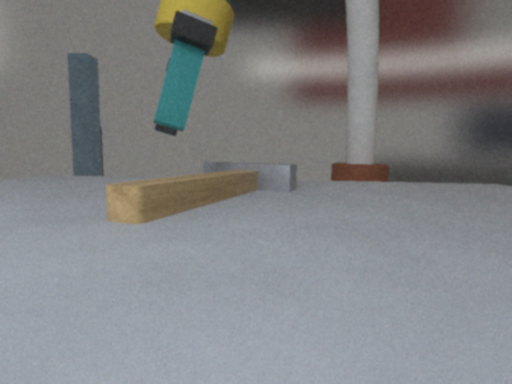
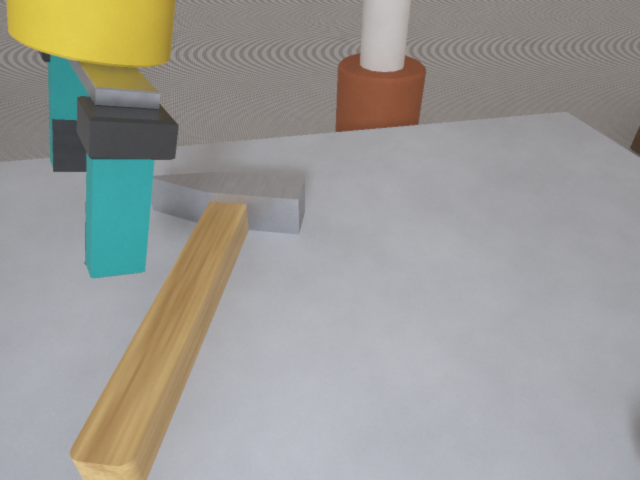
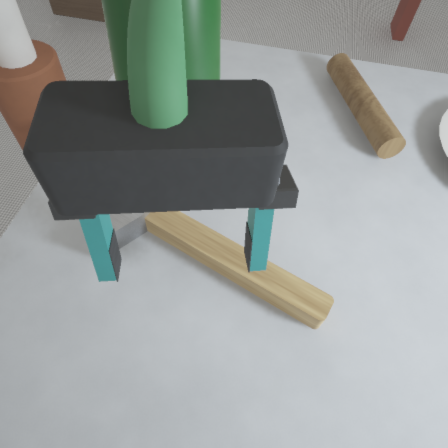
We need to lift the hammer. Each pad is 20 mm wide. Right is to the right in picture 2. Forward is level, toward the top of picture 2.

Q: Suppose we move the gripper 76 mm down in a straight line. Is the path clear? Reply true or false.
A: false
